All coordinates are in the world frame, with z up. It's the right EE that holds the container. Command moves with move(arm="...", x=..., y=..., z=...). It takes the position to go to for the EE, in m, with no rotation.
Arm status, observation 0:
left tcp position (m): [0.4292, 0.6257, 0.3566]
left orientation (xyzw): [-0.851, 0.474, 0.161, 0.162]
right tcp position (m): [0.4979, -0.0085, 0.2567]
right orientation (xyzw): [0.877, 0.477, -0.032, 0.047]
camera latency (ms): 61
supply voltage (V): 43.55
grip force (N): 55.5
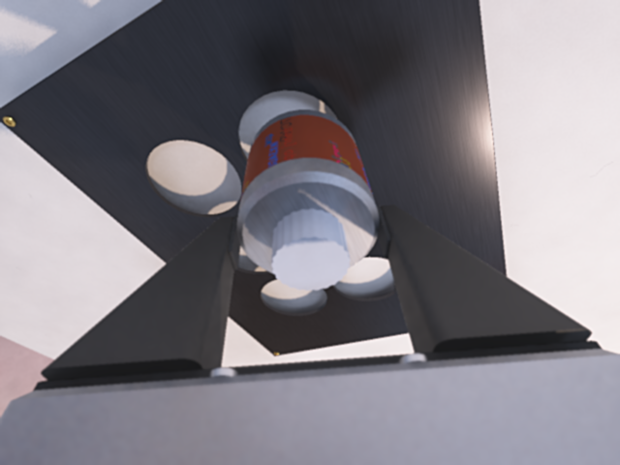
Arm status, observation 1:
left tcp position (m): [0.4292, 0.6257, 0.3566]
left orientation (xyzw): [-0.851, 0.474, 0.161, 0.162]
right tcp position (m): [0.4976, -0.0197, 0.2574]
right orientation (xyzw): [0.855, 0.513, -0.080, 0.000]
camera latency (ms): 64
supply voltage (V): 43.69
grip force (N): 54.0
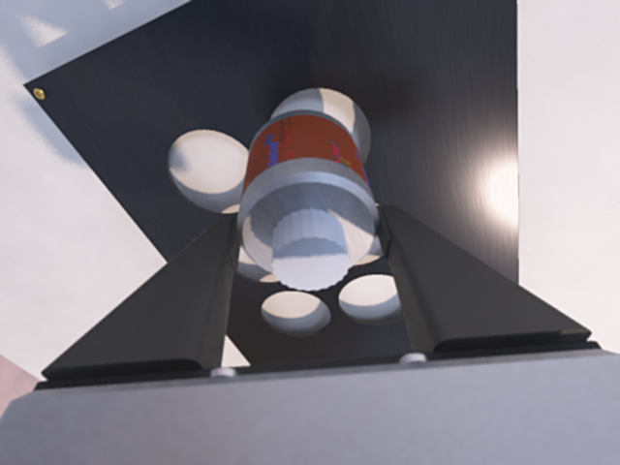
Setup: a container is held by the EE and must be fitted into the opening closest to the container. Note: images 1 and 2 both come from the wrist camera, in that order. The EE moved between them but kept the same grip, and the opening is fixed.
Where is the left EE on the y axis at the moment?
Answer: 0.6257
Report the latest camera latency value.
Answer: 64 ms
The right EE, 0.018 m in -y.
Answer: move(arm="right", x=0.4976, y=-0.0377, z=0.2574)
